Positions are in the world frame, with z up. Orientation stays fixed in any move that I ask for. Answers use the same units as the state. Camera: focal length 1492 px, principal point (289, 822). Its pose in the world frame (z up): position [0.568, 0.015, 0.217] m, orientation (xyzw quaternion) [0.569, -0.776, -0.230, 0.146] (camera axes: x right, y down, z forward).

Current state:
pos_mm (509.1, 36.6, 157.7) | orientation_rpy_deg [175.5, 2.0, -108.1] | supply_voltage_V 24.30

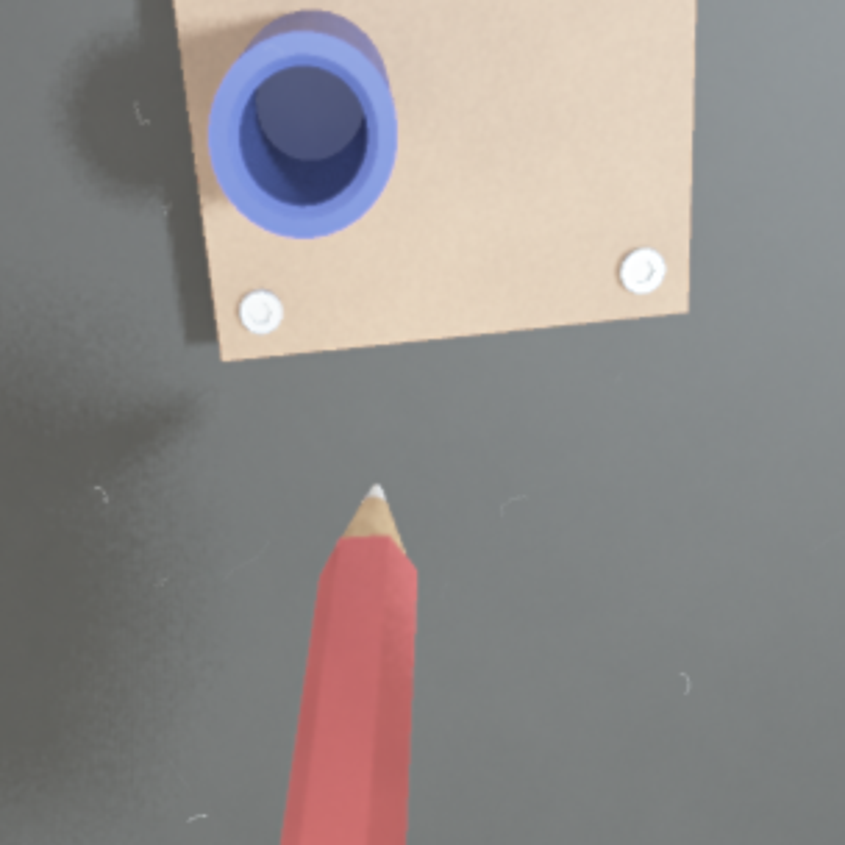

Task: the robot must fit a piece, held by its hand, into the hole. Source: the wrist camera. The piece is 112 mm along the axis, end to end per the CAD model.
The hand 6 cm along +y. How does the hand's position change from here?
(0.0, 60.0, 0.0)
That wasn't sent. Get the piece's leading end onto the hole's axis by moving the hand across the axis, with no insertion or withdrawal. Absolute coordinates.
(541.9, 33.9, 157.7)
